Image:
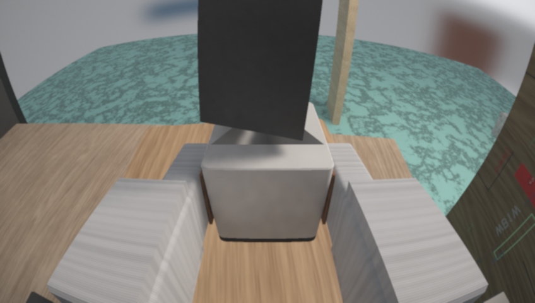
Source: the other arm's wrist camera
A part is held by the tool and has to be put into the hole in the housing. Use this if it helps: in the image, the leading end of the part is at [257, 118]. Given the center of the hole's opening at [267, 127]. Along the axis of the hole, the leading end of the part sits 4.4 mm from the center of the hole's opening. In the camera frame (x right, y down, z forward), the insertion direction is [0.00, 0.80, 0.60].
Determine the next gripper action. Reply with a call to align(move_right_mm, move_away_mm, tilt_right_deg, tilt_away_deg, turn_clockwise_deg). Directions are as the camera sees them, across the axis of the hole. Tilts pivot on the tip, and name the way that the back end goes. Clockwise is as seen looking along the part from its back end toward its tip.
align(3.5, 1.3, -4, -4, -14)
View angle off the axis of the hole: 59.0°
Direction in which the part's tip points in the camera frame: [-0.07, 0.84, 0.54]
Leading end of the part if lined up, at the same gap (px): [267, 116]
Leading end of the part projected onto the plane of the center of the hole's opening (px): [257, 129]
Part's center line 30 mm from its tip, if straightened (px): [255, 30]
